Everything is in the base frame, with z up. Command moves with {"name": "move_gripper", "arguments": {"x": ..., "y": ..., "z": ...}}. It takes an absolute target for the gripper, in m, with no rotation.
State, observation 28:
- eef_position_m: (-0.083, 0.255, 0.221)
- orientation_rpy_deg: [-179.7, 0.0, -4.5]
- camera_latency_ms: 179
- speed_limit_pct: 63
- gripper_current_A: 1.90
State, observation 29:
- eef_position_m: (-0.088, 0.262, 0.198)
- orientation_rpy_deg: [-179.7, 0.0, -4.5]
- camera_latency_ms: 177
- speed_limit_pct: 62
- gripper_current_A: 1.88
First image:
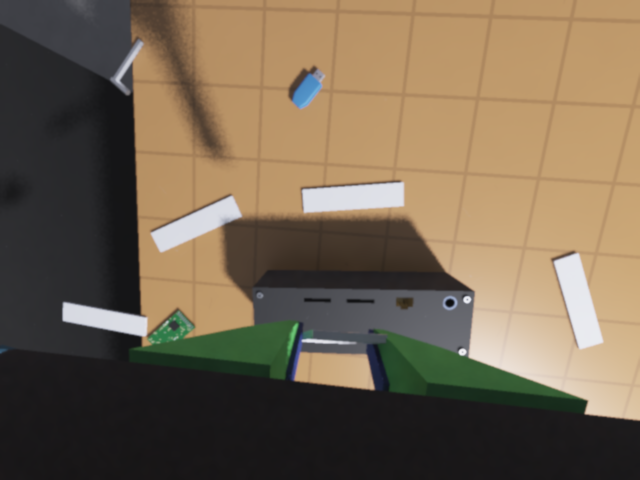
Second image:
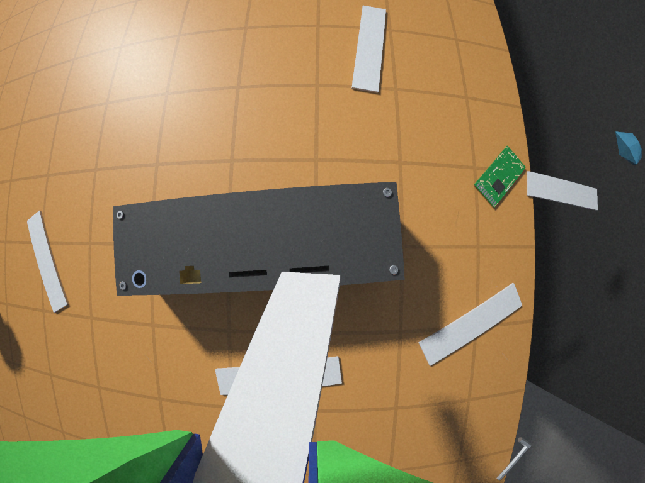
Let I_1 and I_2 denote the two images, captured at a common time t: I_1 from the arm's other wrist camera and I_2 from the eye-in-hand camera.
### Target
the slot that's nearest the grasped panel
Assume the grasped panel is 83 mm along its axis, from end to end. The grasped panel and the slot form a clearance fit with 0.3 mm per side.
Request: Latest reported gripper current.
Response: 1.88 A

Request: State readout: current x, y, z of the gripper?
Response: (-0.088, 0.262, 0.198)

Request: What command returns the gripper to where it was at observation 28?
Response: {"name": "move_gripper", "arguments": {"x": -0.083, "y": 0.255, "z": 0.221}}
